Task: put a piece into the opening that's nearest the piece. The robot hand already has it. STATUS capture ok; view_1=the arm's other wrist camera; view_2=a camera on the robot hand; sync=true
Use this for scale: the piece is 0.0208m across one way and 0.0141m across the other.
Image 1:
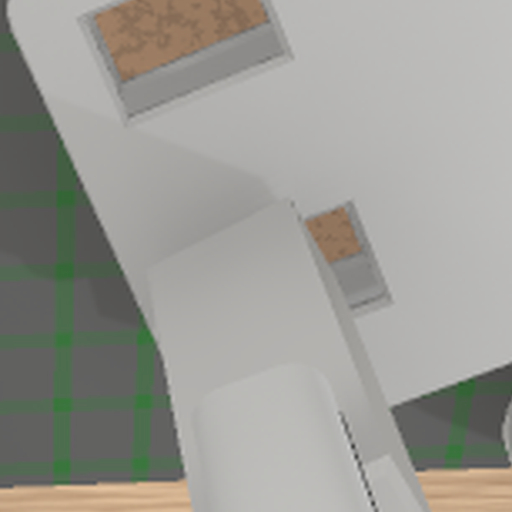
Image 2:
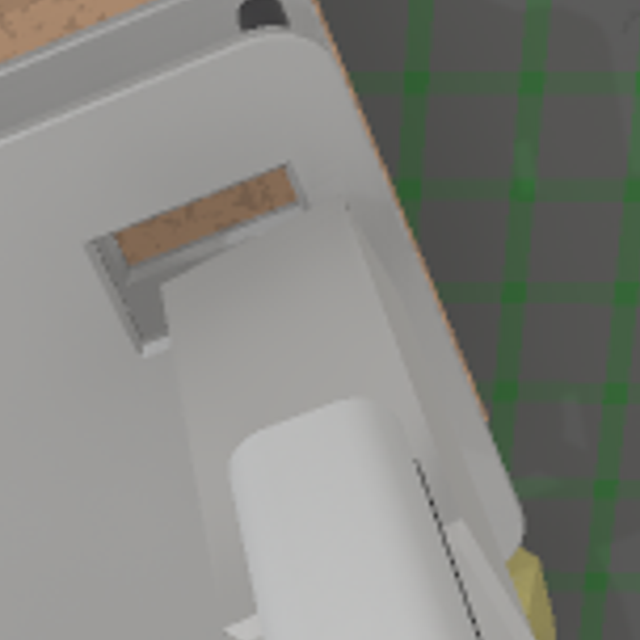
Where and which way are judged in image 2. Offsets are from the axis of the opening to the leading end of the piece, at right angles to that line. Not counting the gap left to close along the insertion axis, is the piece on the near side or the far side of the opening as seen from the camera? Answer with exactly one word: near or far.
far
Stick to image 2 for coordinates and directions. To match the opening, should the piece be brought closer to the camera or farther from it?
Closer
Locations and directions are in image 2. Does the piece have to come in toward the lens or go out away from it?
in
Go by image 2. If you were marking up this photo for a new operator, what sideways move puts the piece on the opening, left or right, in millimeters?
Left, 5.9 mm
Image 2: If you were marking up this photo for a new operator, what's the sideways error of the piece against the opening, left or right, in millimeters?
Right, 5.9 mm
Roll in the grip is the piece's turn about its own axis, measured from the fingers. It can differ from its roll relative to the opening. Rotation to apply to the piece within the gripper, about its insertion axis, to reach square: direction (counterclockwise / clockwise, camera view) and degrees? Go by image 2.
clockwise, 6°
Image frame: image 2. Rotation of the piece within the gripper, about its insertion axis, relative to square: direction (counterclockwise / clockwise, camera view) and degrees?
counterclockwise, 6°
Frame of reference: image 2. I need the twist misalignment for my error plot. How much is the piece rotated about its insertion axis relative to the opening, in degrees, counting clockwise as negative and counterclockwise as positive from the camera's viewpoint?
6°
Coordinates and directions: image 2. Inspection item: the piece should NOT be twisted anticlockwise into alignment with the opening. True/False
True
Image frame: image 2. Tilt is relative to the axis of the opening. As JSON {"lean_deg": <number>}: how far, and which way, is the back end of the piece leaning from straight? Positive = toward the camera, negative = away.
{"lean_deg": 5}
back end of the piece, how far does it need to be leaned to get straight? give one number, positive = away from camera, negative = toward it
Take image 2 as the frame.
+5°
